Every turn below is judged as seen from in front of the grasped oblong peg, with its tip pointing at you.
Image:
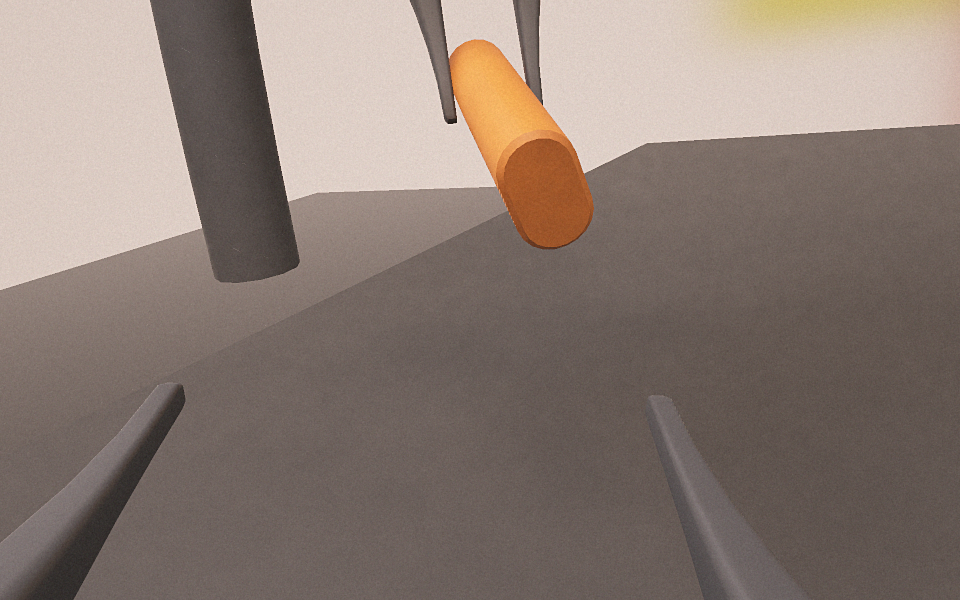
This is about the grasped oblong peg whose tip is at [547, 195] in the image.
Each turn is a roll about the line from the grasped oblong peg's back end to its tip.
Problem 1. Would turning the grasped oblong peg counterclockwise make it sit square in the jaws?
no
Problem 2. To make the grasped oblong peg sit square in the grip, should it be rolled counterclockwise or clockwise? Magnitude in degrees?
clockwise, 17 degrees
